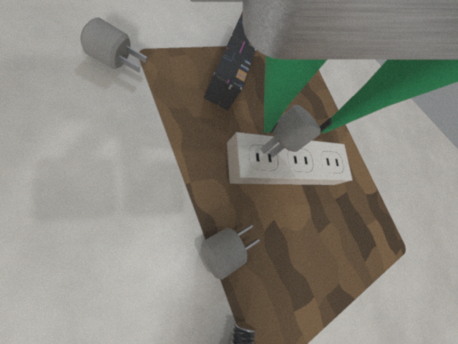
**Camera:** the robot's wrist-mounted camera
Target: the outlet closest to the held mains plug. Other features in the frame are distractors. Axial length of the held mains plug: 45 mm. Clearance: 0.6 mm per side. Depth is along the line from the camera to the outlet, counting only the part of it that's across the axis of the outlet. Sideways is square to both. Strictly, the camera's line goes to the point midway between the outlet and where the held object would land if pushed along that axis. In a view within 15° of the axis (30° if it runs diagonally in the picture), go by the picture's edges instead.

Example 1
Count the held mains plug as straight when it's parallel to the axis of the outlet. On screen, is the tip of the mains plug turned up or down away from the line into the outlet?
down
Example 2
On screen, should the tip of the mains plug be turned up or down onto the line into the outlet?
up
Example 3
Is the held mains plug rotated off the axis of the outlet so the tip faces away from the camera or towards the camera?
Towards
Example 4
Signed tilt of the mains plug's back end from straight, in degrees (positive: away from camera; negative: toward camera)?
+31.1°
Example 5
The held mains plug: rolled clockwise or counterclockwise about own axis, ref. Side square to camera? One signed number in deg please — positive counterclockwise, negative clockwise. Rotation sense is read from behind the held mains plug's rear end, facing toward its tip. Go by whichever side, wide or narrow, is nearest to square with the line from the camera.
-35.8
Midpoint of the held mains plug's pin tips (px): [266, 153]
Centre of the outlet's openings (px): [263, 157]
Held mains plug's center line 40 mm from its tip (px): [304, 122]
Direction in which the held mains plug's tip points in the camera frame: [-0.64, 0.56, 0.52]
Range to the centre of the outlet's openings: 19.4 cm
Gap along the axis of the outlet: 7 mm
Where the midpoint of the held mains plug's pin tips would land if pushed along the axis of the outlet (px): [262, 155]
